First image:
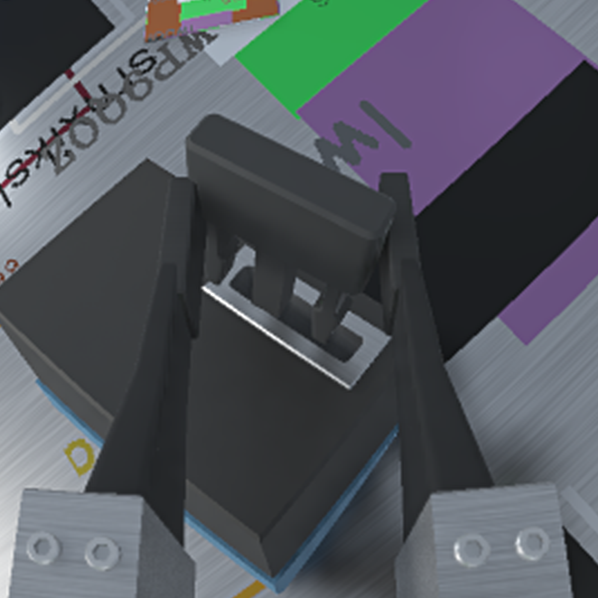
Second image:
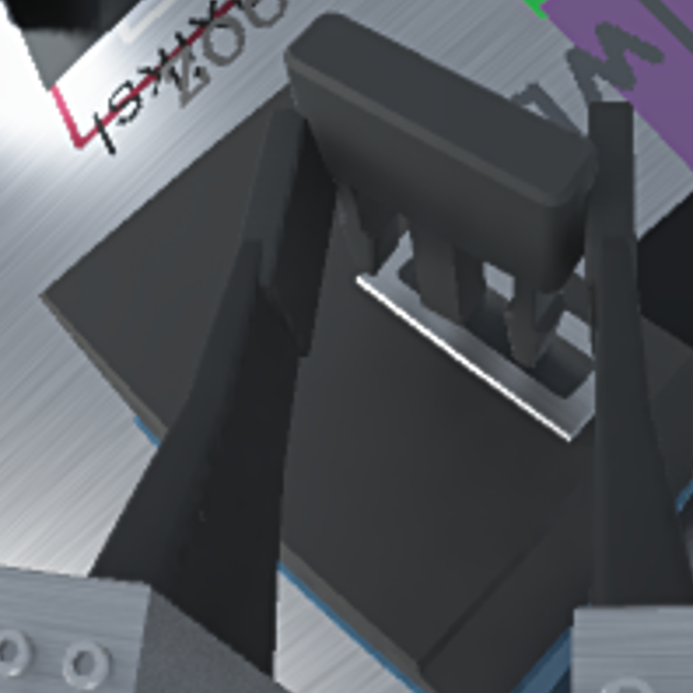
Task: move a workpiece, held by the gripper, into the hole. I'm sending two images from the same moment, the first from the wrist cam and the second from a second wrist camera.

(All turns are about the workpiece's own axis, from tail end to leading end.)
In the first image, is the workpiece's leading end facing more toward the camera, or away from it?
Away
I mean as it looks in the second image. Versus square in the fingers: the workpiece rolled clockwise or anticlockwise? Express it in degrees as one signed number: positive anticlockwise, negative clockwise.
-29.4
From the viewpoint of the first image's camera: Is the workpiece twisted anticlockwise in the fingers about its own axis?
No
